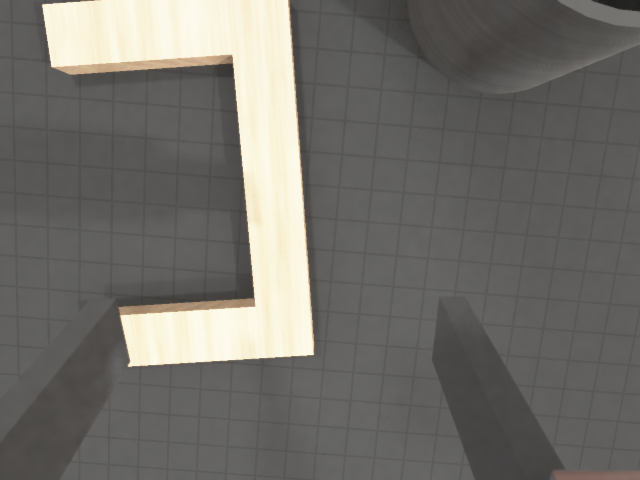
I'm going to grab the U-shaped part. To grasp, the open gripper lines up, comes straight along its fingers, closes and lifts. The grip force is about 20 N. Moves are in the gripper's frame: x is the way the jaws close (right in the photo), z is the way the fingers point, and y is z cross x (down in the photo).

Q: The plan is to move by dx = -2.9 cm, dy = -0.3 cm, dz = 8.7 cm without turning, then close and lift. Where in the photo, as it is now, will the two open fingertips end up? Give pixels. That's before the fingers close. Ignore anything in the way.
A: (138, 200) and (316, 199)

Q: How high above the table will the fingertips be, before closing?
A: 1.1 cm

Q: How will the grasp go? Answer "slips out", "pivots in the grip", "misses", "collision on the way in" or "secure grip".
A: secure grip

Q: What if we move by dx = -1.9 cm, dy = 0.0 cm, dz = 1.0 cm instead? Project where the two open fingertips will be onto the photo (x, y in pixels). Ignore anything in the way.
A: (68, 307) and (354, 306)

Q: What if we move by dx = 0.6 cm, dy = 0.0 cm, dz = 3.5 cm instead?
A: (189, 263) and (426, 261)

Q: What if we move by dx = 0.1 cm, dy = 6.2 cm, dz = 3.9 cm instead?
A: (198, 406) and (395, 405)
